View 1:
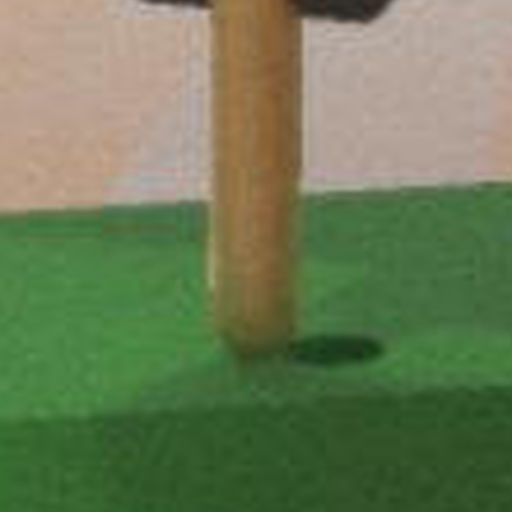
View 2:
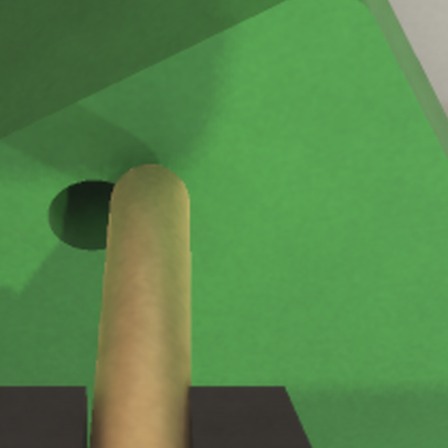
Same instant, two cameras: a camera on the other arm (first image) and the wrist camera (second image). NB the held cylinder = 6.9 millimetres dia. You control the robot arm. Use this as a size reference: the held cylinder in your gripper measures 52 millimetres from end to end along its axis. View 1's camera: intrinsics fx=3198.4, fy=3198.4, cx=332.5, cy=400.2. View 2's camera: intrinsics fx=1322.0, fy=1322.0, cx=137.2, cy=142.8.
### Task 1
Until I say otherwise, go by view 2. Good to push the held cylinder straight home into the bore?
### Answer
No. Tilt the held cylinder's back end 4.1 degrees to the right and 6.4 degrees away from the viewer, pivoting on its tip. Shift the held cylinder 5.3 mm to the left and 3.5 mm away from the viewer. Then push it straight in.
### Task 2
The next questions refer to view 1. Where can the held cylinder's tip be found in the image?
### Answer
[255, 356]
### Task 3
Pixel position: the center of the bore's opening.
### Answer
[334, 350]
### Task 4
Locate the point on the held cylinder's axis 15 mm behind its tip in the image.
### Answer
[255, 175]
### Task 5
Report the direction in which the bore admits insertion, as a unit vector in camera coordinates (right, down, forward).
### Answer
[0.02, 0.95, 0.32]
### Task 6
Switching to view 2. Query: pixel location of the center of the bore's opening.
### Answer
[93, 216]
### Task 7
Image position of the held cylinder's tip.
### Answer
[150, 183]
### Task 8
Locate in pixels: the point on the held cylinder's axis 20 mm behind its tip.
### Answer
[145, 325]
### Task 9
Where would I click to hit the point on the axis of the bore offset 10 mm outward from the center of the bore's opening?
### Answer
[95, 292]
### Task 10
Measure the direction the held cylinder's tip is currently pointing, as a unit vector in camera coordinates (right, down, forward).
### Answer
[0.03, -0.51, 0.86]
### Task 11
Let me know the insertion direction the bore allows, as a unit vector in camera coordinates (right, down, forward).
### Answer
[-0.05, -0.60, 0.80]
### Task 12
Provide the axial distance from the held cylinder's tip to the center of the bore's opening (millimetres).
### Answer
0.2 mm
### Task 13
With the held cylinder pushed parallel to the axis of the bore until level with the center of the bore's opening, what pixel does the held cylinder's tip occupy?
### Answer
[150, 181]
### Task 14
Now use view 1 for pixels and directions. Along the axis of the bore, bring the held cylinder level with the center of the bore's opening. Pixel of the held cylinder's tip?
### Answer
[255, 359]
